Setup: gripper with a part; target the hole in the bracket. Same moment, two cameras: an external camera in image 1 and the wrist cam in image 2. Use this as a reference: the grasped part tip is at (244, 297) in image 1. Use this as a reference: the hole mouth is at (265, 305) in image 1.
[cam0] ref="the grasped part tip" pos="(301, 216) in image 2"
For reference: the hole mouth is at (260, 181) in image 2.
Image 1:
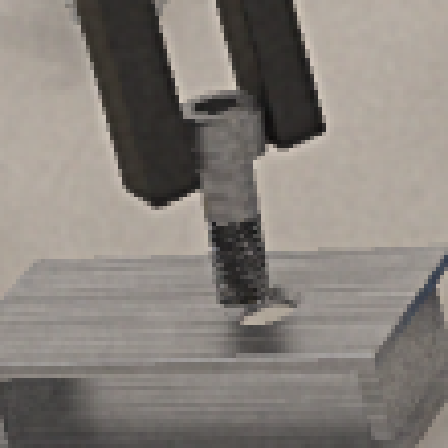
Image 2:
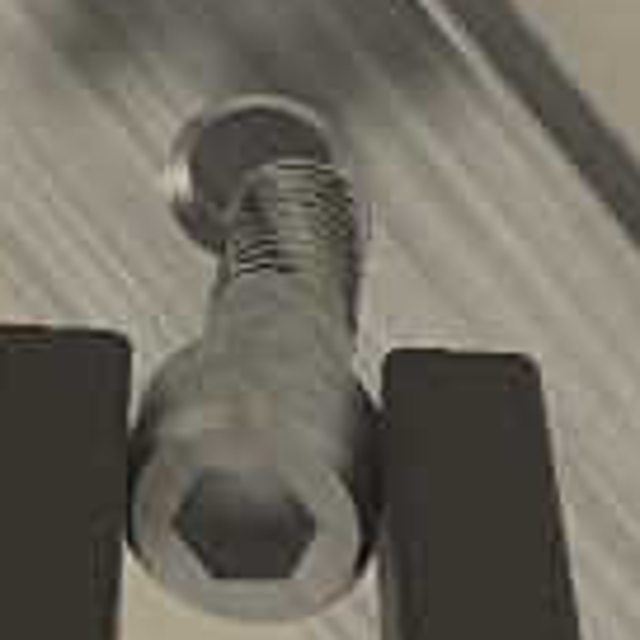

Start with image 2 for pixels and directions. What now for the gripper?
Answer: Tilt the part's back end 6 degrees right, pivoting on its tip. Move the part 2.2 mm left and 1.1 mm to the near side. Then guide it straight in.
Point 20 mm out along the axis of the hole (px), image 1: (231, 175)
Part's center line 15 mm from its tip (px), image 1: (229, 196)
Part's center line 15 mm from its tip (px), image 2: (273, 367)
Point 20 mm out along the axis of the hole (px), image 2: (261, 384)
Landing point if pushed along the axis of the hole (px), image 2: (300, 198)
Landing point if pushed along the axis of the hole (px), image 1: (247, 310)
